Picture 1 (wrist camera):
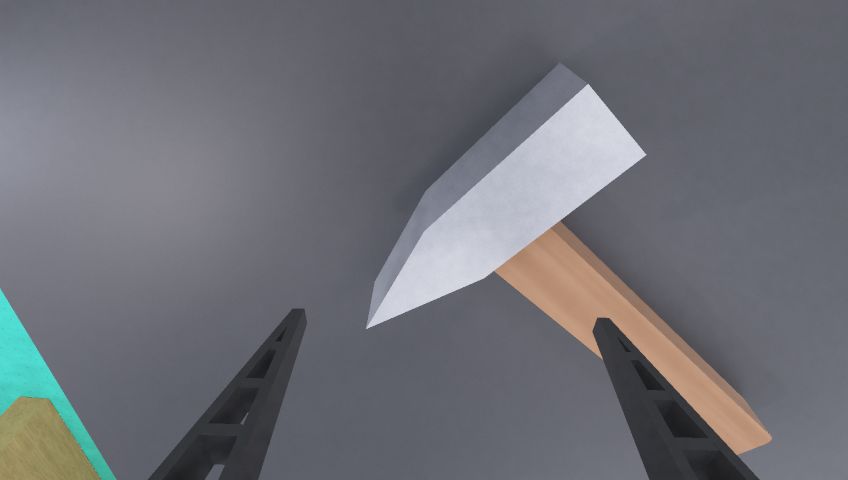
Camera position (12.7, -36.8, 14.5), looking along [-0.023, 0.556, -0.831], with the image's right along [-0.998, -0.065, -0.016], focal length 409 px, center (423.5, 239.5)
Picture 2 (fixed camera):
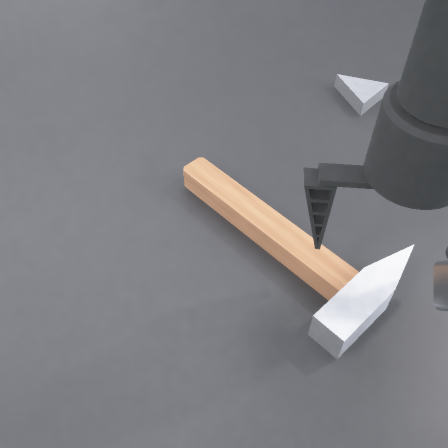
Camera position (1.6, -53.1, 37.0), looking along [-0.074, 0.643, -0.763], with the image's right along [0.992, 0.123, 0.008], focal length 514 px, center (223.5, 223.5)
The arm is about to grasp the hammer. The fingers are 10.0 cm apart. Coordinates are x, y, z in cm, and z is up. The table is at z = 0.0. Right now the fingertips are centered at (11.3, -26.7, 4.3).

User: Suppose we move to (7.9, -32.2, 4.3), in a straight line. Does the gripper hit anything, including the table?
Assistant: No

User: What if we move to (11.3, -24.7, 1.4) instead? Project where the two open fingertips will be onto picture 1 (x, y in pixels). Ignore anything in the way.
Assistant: (327, 302) and (558, 309)

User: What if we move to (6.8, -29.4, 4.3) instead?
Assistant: (442, 260) and (763, 270)

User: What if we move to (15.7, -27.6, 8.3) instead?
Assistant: (83, 394) and (484, 406)

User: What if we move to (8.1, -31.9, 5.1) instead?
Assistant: (403, 202) and (786, 214)

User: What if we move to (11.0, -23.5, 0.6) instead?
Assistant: (340, 310) and (555, 316)

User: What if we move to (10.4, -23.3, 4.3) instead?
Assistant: (338, 380) and (593, 388)
